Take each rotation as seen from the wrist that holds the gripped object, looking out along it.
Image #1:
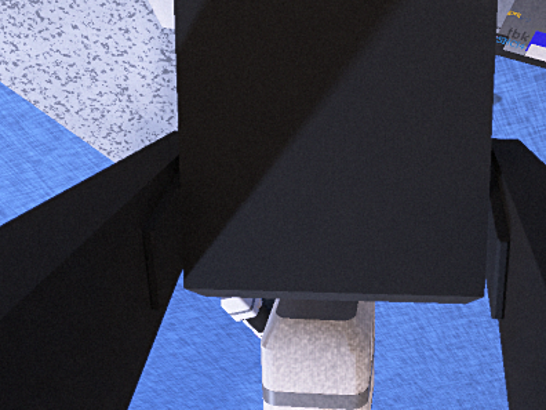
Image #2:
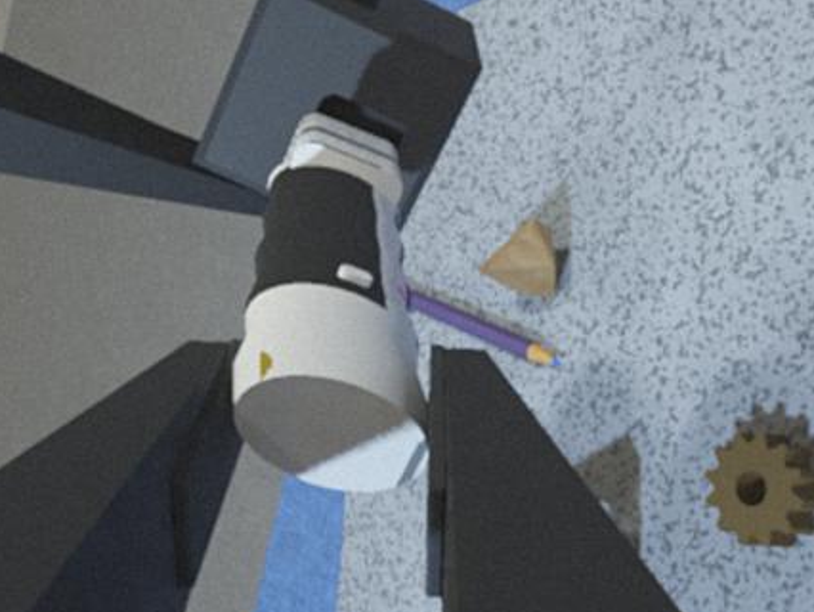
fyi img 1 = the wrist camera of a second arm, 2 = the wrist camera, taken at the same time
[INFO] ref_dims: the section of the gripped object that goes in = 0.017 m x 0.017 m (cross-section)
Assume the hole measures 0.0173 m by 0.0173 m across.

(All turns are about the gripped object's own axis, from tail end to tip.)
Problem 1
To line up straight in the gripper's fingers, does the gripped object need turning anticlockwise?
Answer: Yes
